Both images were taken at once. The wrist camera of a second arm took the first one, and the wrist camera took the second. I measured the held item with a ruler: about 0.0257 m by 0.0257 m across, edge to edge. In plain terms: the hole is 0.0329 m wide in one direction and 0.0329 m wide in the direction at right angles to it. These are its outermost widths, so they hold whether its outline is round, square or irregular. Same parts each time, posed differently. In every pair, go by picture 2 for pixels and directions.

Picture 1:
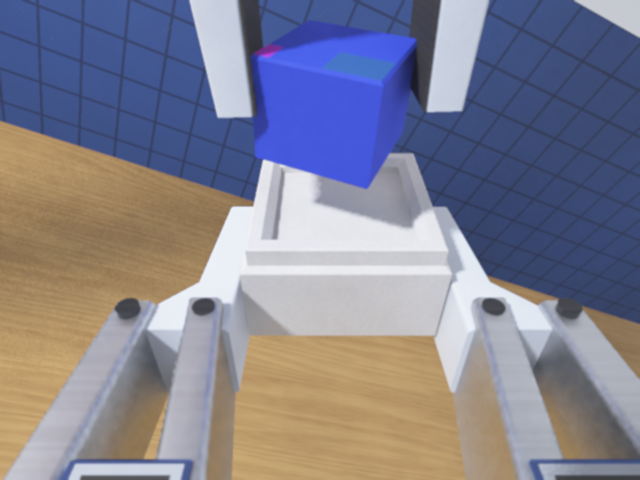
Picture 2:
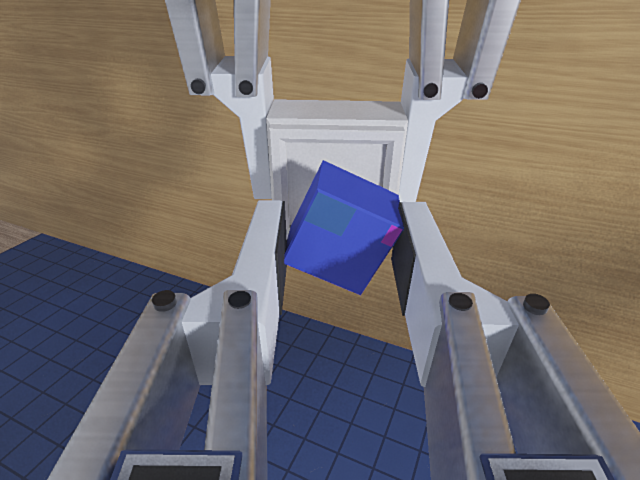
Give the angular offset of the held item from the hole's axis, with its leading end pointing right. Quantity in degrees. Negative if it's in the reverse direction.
+2
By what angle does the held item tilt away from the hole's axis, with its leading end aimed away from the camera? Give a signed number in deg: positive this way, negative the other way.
+4
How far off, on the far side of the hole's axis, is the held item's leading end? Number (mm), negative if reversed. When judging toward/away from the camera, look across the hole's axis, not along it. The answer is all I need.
+0.4
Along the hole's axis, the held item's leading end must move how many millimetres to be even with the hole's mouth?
12.5 mm

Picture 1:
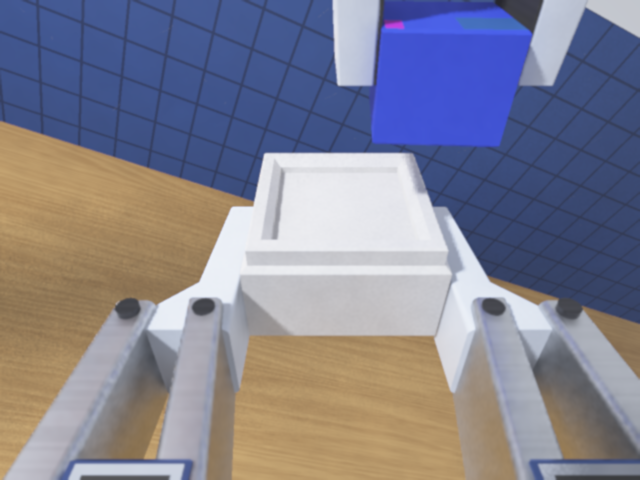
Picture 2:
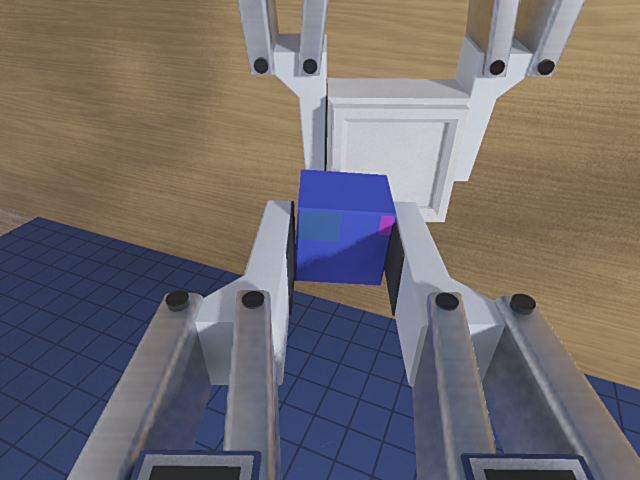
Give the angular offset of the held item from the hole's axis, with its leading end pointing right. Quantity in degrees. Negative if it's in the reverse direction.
0
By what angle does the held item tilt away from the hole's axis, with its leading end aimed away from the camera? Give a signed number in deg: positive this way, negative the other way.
0
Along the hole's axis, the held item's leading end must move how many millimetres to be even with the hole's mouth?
17.1 mm

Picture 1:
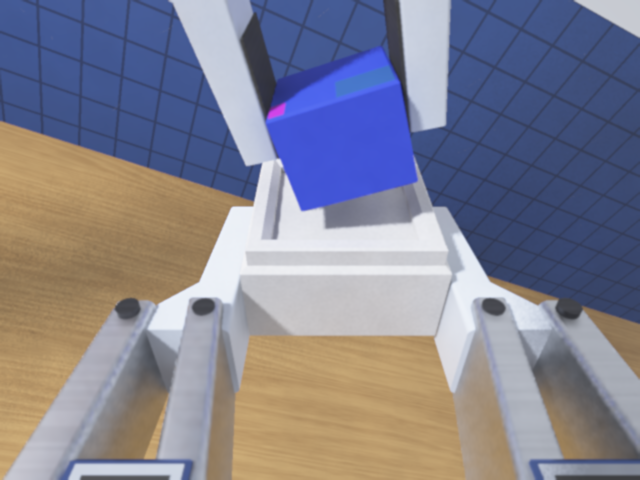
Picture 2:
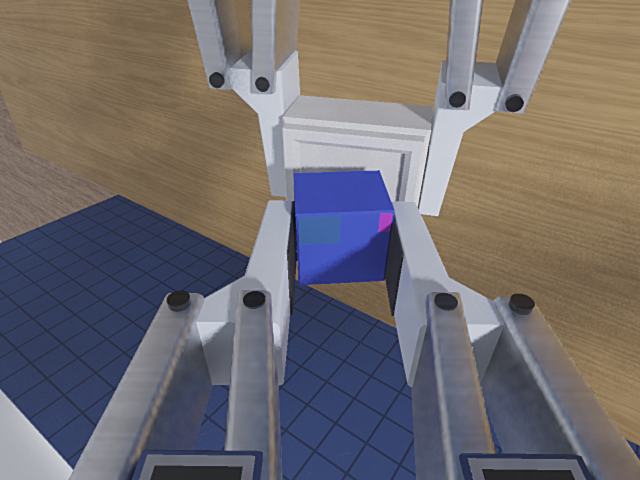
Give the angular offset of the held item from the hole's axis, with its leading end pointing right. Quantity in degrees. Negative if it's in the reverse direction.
-17
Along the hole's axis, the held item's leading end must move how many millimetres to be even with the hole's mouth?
6.7 mm

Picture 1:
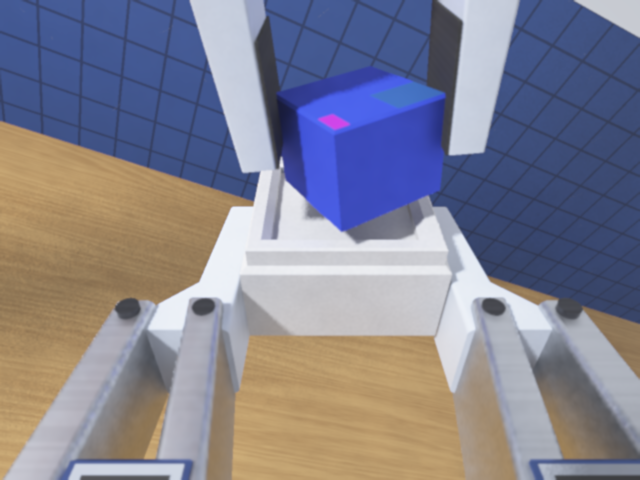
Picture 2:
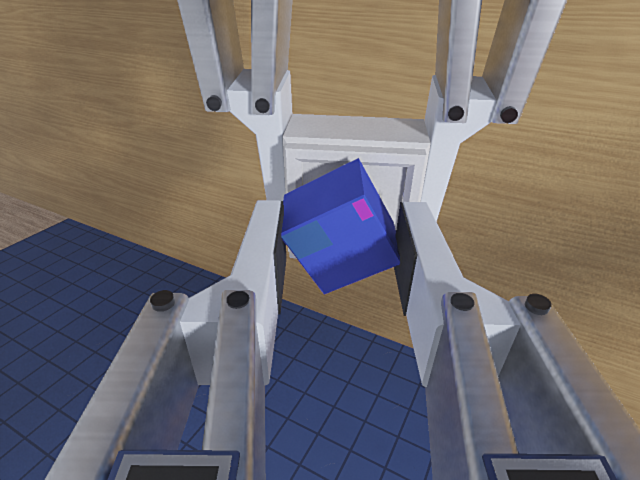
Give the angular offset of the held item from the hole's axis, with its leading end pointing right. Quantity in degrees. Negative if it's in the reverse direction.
-5
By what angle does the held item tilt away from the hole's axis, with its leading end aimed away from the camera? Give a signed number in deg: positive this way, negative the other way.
-1
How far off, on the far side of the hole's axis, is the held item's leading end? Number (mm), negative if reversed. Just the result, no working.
-4.4
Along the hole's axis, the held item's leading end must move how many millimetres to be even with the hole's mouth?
4.6 mm
